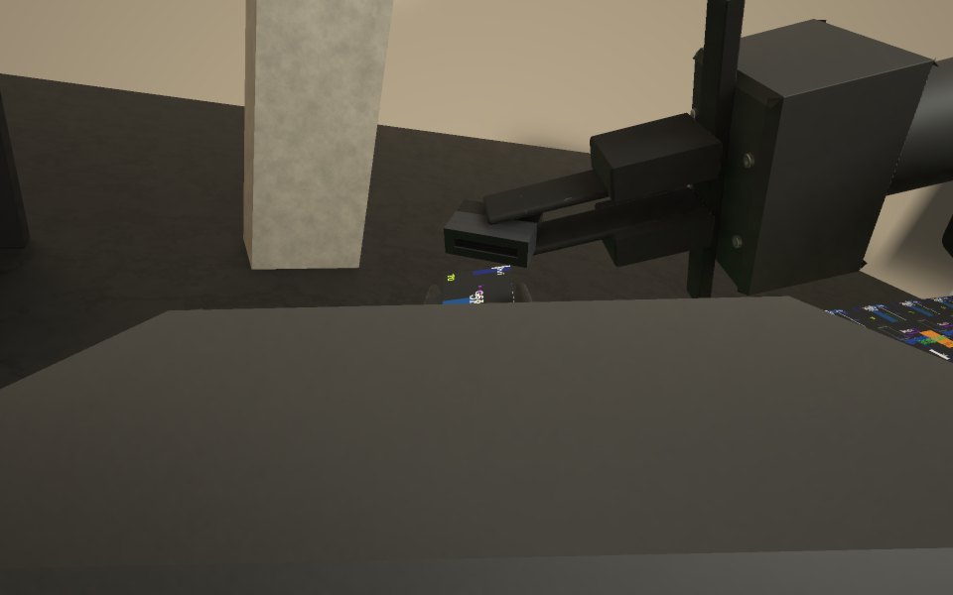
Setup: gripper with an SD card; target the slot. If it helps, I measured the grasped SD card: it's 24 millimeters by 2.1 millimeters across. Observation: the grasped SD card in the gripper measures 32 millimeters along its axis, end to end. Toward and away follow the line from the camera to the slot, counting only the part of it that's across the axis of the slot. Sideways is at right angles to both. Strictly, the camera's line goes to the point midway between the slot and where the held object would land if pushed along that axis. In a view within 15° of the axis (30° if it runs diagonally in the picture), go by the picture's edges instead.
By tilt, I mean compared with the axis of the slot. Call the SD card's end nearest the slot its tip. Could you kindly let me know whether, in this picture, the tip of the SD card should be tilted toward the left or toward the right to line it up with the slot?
The tip should be tilted toward the right.
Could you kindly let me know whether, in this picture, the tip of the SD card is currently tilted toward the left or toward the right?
The tip is tilted toward the left.
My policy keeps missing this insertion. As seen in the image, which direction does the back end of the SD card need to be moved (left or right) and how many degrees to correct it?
Left, 18 degrees
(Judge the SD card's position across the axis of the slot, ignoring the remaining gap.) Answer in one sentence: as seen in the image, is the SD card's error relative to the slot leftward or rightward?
Its error is rightward.
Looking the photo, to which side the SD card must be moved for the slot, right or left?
Left
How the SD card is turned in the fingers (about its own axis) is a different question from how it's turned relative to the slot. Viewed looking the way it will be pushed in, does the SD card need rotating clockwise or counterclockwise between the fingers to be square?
clockwise
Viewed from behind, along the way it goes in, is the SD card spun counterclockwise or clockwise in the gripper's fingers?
counterclockwise
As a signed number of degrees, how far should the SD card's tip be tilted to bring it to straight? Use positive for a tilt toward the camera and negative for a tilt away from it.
+9°
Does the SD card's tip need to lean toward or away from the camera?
It needs to lean toward the camera.
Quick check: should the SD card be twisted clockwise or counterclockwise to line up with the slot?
clockwise
